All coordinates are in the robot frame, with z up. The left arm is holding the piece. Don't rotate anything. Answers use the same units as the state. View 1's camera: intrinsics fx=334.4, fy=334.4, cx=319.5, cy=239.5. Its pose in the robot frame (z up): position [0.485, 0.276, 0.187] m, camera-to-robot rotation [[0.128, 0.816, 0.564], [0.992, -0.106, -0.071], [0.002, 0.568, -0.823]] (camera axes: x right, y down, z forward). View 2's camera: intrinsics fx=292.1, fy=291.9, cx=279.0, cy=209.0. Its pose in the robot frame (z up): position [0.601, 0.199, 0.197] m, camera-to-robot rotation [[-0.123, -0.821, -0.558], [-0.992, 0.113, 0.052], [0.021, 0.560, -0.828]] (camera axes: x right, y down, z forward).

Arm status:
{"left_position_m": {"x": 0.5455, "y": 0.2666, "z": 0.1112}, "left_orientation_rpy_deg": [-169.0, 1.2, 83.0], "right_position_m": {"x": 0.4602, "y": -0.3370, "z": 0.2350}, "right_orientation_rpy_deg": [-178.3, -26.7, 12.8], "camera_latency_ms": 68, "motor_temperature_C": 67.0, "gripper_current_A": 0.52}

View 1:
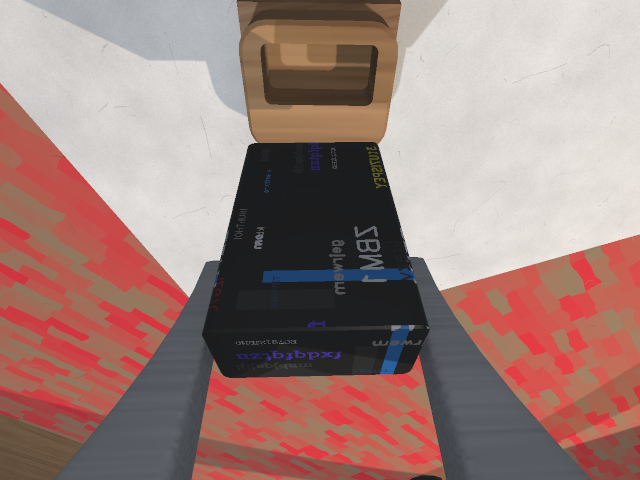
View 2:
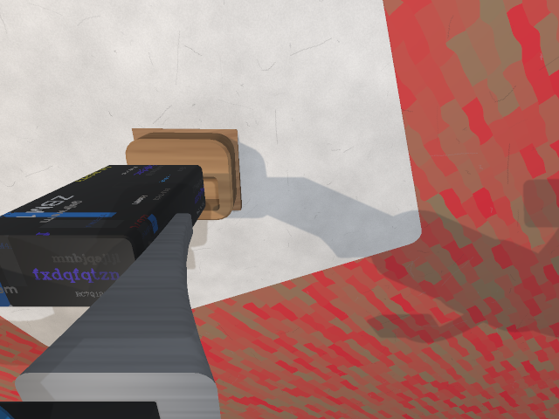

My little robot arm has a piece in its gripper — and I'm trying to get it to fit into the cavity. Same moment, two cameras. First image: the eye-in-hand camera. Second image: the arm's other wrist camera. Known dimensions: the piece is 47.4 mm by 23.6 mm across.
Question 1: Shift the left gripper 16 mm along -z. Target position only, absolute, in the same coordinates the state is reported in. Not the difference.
{"x": 0.5455, "y": 0.2666, "z": 0.0952}
